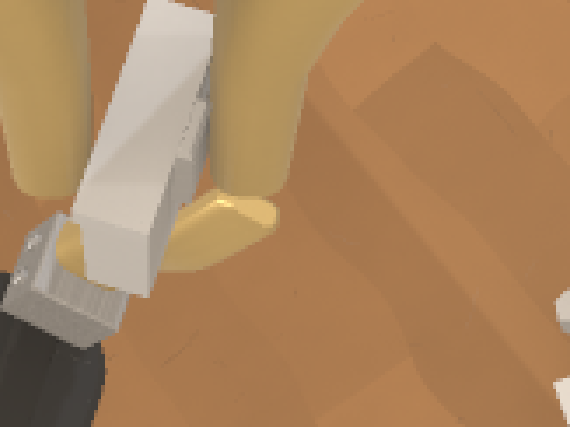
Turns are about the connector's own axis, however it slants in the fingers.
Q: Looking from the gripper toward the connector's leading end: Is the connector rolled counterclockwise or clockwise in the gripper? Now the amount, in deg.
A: Clockwise, 18°
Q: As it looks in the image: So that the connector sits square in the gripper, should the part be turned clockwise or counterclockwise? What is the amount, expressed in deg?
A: Counterclockwise, 18°
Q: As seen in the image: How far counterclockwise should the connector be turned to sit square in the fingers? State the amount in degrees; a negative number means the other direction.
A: +18
